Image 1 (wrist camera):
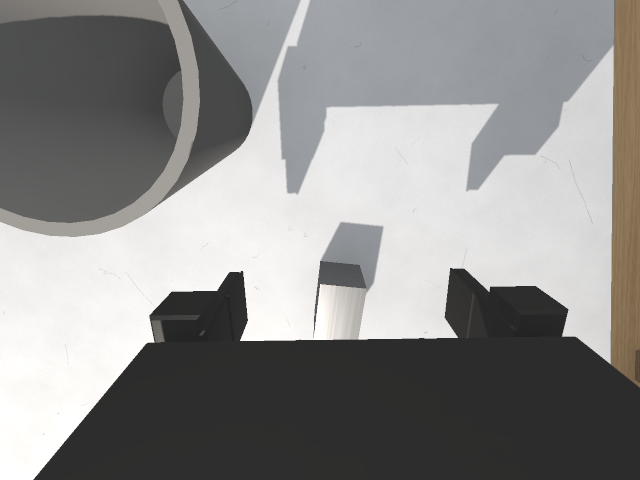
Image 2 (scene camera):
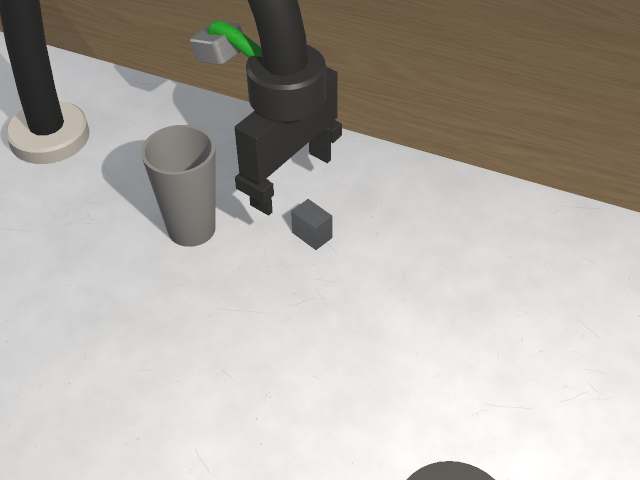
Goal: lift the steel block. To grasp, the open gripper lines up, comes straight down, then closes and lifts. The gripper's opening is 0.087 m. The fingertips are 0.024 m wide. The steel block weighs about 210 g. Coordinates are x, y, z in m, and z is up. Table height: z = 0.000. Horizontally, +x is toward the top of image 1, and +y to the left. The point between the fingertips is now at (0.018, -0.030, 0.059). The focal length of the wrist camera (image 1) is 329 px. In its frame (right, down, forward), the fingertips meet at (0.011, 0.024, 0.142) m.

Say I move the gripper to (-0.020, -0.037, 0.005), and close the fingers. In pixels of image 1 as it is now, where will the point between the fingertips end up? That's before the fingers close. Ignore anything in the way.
(348, 309)

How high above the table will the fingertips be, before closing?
0.005 m

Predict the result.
It's held firmly, and lifts cleanly.
